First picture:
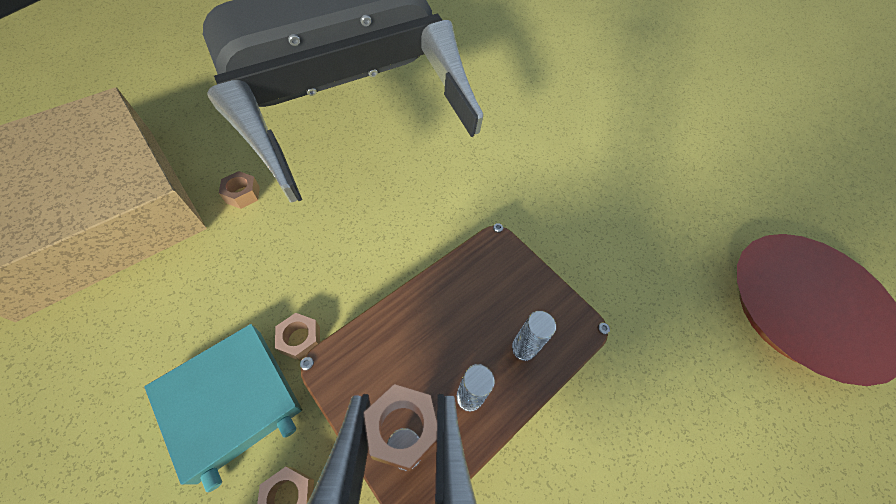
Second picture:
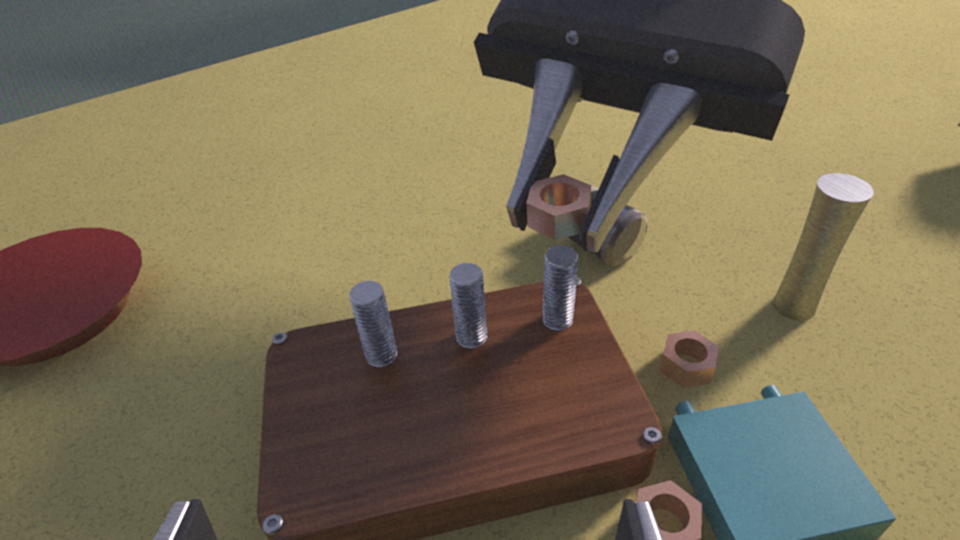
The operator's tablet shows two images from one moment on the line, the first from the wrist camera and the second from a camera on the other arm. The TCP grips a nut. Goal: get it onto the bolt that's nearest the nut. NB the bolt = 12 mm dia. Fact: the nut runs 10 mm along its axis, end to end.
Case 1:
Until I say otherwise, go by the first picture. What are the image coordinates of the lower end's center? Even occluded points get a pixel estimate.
[402, 430]
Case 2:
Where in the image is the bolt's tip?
[403, 447]
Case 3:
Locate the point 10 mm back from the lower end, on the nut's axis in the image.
[401, 424]
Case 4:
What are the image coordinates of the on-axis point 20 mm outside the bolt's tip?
[400, 441]
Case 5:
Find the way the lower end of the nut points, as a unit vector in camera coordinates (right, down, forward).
[-0.09, 0.56, 0.82]
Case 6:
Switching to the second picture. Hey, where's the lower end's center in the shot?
[559, 219]
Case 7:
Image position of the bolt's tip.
[561, 255]
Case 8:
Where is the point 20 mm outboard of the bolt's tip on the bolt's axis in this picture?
[564, 209]
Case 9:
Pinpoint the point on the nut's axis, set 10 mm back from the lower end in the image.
[559, 194]
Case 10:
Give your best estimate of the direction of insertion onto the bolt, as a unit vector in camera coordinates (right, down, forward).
[0.04, 0.74, 0.67]
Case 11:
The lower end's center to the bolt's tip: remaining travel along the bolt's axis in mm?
18.2 mm
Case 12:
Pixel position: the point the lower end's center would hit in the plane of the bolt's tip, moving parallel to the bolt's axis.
[557, 260]
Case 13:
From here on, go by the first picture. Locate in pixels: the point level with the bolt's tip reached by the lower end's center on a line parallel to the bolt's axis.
[404, 436]
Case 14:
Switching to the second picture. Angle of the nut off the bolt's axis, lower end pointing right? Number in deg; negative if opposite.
3
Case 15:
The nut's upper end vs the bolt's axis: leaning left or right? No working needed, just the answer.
Left
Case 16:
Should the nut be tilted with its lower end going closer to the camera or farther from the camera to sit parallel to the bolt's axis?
Closer
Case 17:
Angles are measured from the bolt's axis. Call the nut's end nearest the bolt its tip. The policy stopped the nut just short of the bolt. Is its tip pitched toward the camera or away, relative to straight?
Its tip is pitched away from the camera.
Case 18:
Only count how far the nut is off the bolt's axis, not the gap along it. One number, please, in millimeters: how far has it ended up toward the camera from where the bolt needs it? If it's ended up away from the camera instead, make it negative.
+3.1 mm
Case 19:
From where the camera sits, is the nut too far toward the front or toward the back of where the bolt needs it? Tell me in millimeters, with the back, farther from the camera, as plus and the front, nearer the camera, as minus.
-3.1 mm
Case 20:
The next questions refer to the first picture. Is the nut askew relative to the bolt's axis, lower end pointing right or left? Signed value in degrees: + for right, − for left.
-2
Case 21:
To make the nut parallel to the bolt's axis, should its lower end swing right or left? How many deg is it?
Right, 2°
